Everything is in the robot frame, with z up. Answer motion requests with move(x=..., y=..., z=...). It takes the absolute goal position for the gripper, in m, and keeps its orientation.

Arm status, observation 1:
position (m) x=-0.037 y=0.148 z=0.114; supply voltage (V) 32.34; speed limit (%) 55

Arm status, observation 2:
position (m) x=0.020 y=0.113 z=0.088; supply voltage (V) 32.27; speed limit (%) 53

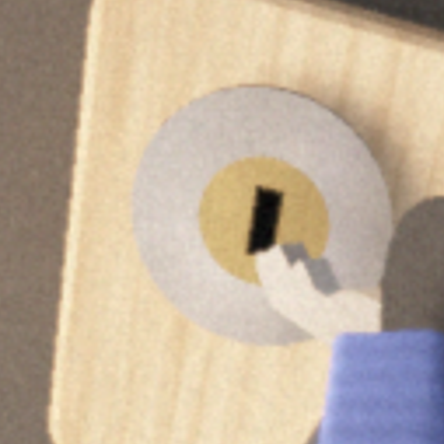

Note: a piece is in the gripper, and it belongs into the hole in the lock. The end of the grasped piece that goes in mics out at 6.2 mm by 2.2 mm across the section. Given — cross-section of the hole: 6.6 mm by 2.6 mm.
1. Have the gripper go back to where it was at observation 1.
move(x=-0.037, y=0.148, z=0.114)
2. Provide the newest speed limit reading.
53%
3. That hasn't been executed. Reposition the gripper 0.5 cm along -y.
move(x=0.020, y=0.108, z=0.088)
